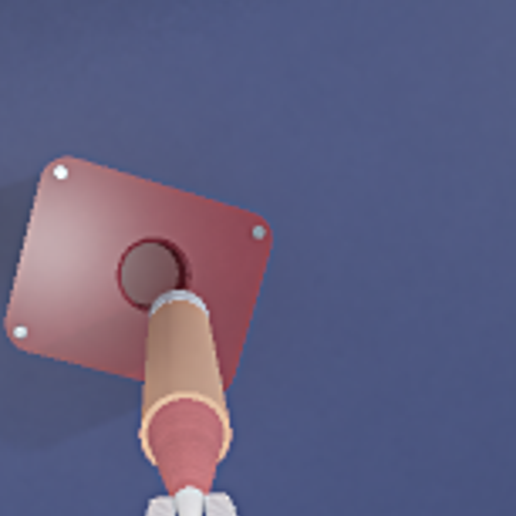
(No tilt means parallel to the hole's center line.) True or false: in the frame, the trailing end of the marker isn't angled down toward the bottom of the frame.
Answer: False
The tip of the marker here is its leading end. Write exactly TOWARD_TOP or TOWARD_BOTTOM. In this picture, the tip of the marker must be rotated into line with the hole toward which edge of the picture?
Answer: TOWARD_BOTTOM
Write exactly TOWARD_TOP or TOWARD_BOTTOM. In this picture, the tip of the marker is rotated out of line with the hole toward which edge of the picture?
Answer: TOWARD_TOP
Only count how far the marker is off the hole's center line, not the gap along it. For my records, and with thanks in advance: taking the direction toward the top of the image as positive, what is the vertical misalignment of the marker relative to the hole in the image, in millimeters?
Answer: -13.6 mm
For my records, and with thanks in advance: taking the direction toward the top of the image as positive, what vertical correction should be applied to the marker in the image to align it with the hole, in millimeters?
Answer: +13.6 mm
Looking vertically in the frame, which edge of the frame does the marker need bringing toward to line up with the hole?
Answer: The top edge
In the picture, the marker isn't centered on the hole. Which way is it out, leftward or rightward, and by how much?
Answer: Rightward, 7.3 mm
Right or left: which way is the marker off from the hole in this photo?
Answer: It's off to the right.
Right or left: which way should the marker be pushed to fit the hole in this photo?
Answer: It should be pushed to the left.
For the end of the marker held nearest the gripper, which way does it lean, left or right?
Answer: left
